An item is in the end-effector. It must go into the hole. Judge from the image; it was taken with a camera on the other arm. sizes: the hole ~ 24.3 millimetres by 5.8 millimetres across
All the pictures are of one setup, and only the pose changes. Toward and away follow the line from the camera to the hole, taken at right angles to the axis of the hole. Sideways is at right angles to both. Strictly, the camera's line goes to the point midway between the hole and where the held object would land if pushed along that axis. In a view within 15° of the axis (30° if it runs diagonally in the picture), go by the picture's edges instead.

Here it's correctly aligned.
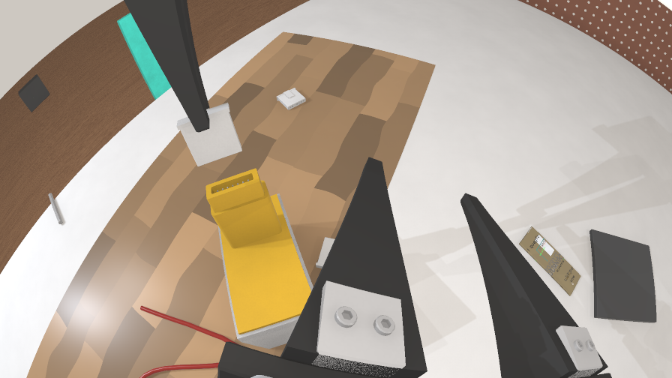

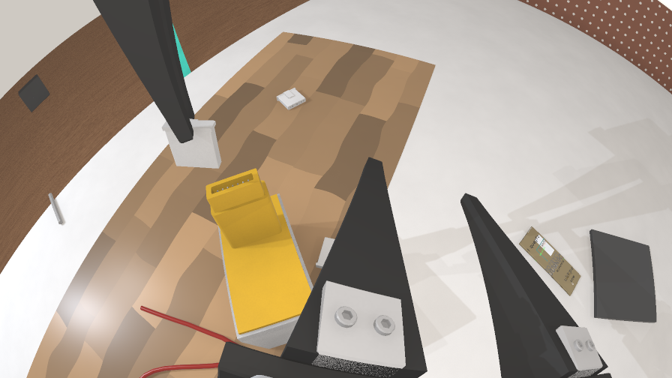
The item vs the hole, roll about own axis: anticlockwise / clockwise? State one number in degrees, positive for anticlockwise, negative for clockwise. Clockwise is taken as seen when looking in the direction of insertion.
-21
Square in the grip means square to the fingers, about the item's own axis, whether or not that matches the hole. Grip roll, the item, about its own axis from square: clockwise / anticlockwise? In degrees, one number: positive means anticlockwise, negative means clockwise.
-21
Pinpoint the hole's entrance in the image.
(231, 183)

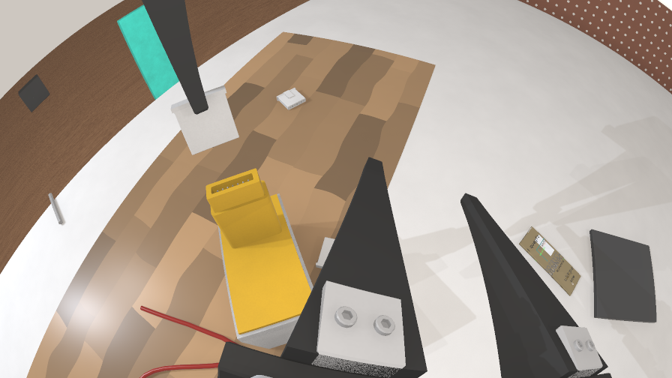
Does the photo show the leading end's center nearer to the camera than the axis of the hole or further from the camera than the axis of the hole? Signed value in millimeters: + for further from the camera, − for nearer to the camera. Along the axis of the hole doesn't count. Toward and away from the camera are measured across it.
-3.6
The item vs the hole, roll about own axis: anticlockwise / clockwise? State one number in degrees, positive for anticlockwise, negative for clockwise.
4
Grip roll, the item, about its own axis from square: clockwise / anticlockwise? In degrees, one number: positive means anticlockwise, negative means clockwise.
-6
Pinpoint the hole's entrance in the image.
(231, 183)
